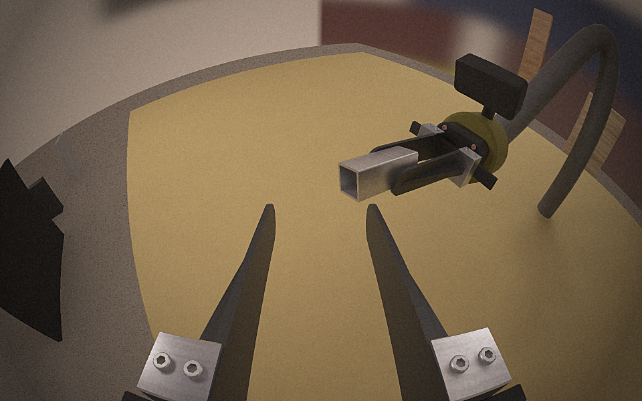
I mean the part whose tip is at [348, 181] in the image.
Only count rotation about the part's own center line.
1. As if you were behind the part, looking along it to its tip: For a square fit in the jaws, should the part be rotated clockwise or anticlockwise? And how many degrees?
Anticlockwise, 18.9°

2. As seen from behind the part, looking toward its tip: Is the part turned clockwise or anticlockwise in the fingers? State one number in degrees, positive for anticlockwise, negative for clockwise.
-18.9

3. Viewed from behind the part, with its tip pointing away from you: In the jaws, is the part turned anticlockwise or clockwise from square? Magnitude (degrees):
Clockwise, 18.9°

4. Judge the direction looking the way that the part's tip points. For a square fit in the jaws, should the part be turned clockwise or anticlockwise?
Anticlockwise
